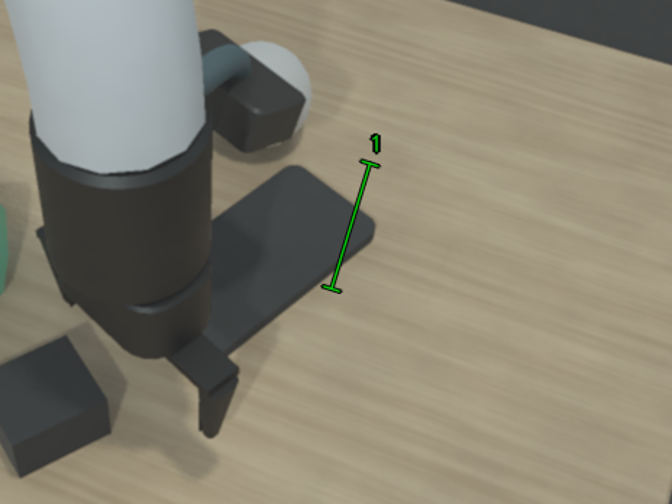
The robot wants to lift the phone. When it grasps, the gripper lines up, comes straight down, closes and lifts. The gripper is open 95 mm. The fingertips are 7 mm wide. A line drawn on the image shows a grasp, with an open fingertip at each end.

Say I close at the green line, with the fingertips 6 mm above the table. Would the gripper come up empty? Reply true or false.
true
